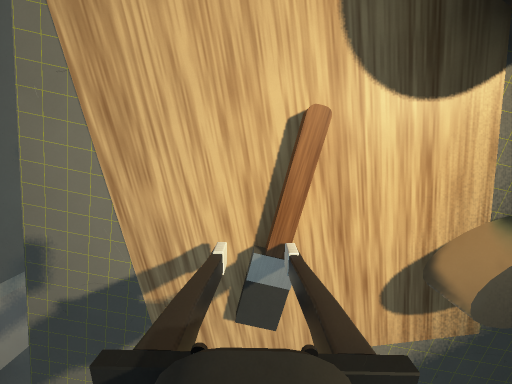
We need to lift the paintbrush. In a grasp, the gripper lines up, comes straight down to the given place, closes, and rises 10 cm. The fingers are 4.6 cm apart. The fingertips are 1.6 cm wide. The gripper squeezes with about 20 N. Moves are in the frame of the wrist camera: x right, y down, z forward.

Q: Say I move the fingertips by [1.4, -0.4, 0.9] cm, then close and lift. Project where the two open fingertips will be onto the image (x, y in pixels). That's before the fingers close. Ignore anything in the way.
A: [244, 244] and [299, 245]

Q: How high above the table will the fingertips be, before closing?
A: 0.5 cm

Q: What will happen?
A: It's held firmly, and lifts cleanly.

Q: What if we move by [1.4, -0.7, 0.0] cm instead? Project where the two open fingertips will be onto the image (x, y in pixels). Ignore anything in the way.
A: [245, 243] and [302, 243]

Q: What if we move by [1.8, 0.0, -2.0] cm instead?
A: [248, 262] and [315, 263]
